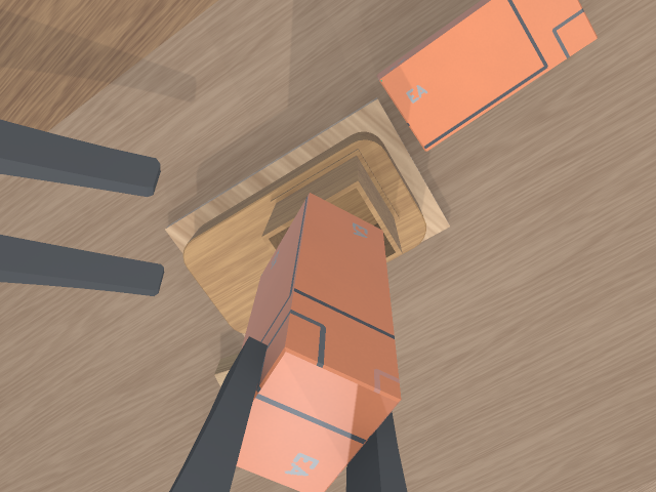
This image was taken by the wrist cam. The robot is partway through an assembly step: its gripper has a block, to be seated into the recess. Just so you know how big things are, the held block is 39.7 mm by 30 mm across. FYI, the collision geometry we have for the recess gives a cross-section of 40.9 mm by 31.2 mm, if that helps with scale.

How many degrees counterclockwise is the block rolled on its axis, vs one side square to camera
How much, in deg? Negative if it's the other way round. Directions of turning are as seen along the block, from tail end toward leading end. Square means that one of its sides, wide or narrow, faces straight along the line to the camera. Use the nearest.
-24
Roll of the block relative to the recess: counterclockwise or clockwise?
Counterclockwise
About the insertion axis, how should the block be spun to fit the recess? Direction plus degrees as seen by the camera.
CW 29°
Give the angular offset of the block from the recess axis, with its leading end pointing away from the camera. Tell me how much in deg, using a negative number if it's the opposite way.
-8
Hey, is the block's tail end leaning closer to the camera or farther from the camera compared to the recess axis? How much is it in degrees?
Farther, 8°
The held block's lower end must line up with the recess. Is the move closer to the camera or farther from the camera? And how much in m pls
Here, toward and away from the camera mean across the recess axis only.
Farther, 0.0029 m
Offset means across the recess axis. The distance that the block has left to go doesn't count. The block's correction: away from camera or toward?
Away from the camera.
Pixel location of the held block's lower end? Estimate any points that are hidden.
(320, 253)
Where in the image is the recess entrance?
(332, 245)
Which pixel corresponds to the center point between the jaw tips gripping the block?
(309, 388)
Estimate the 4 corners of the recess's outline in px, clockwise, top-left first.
(268, 238), (356, 187), (395, 252), (309, 299)
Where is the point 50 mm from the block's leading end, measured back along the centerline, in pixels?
(312, 335)
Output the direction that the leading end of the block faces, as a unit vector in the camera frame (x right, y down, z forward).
[0.04, -0.47, 0.88]
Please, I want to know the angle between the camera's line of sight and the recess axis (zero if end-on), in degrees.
20°
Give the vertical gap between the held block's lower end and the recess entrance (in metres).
0.0170 m
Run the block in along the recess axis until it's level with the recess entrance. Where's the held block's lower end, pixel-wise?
(322, 237)
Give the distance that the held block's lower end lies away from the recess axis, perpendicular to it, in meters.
0.0051 m
